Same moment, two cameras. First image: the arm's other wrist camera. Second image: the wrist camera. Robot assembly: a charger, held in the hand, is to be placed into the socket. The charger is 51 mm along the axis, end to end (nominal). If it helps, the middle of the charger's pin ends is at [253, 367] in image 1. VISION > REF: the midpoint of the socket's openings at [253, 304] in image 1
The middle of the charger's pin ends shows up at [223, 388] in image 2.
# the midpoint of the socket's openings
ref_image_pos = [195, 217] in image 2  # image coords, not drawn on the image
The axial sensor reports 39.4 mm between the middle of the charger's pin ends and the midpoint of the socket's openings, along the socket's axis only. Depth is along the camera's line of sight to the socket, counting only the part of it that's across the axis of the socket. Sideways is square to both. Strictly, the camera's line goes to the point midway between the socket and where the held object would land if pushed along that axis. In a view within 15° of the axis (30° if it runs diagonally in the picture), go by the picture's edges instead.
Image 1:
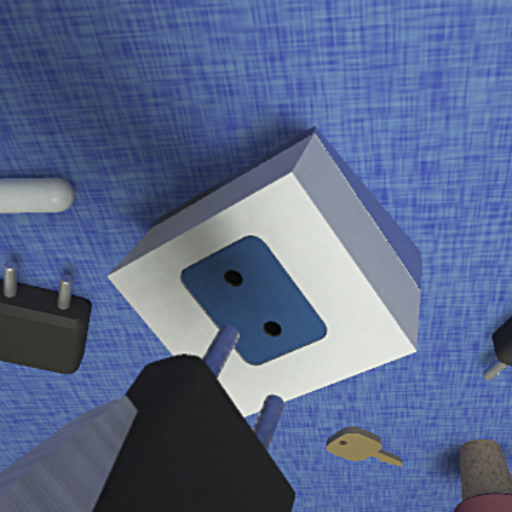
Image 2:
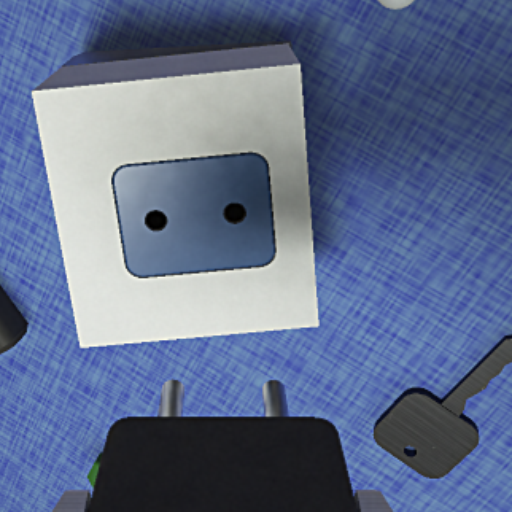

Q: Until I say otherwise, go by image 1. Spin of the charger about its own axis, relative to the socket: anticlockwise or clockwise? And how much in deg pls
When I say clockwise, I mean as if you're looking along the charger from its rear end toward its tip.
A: 6° clockwise

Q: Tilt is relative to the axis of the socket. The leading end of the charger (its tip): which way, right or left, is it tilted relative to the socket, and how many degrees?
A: Right, 2°

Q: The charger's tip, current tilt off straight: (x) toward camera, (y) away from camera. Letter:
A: x

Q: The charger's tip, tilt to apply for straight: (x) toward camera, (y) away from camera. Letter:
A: y

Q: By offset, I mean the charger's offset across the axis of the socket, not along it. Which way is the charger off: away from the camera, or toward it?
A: toward
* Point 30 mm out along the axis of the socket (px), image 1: [216, 379]
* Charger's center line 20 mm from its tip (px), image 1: [216, 446]
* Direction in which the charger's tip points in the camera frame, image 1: [0.24, -0.43, 0.87]
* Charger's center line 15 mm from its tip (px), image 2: [223, 442]
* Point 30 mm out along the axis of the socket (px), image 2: [189, 279]
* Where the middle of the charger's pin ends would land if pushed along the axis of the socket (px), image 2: [223, 283]
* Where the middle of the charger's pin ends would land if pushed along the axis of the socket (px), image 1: [295, 265]
